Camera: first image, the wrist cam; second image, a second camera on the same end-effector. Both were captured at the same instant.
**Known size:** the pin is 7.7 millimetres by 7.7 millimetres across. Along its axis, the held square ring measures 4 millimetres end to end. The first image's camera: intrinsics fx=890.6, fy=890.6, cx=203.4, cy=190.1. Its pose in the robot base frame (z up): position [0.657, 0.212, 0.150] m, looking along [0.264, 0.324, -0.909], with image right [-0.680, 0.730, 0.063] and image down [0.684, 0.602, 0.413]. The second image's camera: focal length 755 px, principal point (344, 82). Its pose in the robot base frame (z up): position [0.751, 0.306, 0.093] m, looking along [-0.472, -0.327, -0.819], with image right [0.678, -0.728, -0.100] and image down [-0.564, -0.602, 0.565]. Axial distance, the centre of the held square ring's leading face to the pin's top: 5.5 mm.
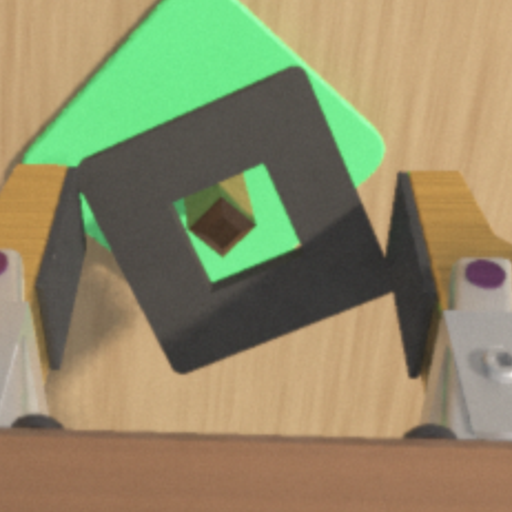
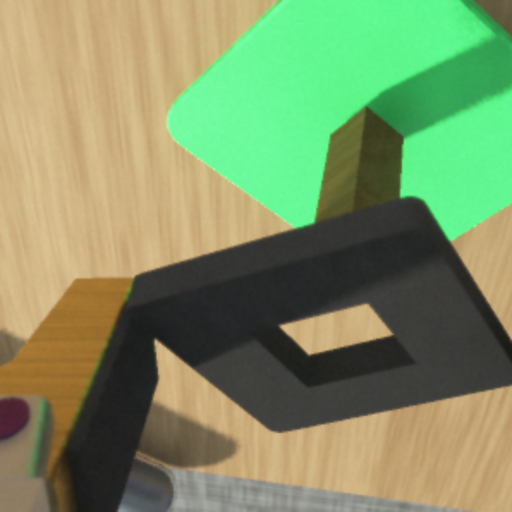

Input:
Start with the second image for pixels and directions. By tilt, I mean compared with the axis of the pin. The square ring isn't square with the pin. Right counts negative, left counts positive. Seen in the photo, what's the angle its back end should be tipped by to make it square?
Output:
6°
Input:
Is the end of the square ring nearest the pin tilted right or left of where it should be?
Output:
left
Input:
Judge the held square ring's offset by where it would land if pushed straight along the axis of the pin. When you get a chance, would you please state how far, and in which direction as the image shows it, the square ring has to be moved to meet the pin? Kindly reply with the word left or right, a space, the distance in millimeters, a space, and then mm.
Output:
right 1.1 mm
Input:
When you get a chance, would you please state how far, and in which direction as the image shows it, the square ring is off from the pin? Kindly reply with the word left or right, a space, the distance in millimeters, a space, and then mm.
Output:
left 1.1 mm
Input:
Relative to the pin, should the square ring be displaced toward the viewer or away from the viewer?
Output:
Toward the viewer
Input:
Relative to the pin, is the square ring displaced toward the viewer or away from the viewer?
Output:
Away from the viewer
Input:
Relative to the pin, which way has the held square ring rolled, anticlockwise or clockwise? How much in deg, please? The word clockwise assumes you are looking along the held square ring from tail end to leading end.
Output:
clockwise, 22°
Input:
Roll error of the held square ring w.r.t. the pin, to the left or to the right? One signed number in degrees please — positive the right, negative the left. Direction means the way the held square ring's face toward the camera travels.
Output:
22
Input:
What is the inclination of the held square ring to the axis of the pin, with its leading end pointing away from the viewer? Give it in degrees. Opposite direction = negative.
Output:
-7
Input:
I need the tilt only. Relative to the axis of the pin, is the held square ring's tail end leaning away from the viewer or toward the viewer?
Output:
away
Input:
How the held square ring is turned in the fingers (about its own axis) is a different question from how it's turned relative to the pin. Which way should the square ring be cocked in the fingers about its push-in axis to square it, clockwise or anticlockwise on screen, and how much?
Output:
clockwise, 25°
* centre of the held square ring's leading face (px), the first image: (236, 220)
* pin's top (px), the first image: (222, 233)
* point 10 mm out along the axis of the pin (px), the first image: (228, 264)
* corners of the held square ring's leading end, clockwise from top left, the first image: (74, 161), (301, 60), (394, 278), (178, 364)
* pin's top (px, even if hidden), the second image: (352, 254)
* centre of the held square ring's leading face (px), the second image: (335, 314)
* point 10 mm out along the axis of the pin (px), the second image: (344, 321)
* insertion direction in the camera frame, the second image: [0.10, -0.57, 0.82]
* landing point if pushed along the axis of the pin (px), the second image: (340, 279)
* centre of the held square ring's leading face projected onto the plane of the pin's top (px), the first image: (233, 204)
